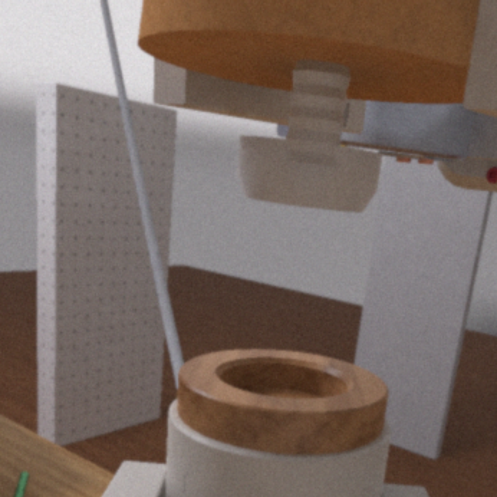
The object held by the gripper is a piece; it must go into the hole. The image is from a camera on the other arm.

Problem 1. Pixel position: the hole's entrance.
[284, 375]

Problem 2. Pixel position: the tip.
[303, 204]

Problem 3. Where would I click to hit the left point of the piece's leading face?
[245, 196]

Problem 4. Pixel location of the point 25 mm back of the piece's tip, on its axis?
[324, 42]

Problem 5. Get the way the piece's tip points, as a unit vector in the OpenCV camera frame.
[-0.12, 0.94, 0.32]

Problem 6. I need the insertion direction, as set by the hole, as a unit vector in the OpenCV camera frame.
[-0.09, 0.95, 0.30]

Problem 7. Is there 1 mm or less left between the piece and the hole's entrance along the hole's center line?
no

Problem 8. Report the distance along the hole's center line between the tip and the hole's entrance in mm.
31.7 mm

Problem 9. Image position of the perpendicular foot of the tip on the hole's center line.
[300, 203]

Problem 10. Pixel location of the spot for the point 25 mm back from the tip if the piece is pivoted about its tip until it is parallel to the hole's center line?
[319, 42]

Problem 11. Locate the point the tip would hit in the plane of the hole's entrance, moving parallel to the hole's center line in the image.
[286, 379]

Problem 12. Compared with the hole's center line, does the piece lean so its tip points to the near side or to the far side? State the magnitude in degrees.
far side, 1°

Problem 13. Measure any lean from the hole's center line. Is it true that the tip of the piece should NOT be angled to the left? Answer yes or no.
yes

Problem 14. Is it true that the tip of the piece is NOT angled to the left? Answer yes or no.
no

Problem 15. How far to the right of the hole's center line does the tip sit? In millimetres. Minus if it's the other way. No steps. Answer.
0.6

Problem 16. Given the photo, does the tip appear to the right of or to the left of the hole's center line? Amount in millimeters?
right, 0.6 mm

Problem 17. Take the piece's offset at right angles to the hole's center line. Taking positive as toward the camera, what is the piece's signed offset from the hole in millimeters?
+2.1 mm
